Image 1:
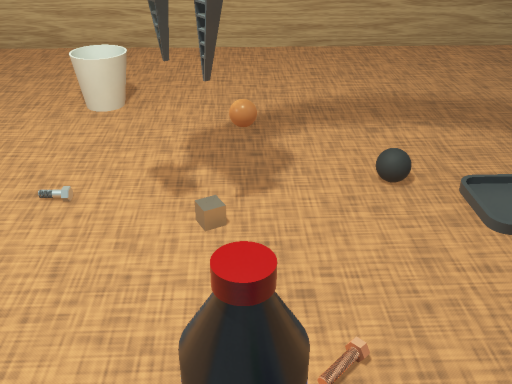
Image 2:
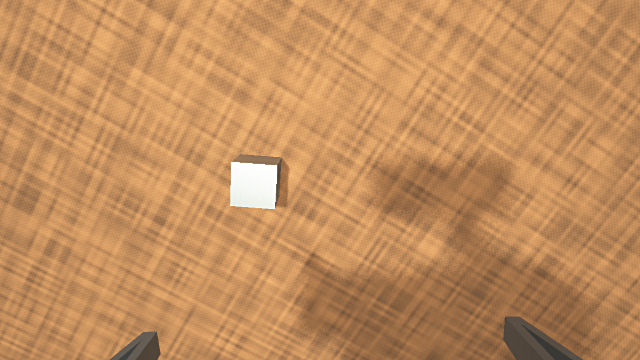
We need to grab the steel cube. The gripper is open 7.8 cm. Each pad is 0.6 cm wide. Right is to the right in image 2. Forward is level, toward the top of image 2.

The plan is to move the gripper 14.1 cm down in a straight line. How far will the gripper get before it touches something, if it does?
About 13.5 cm
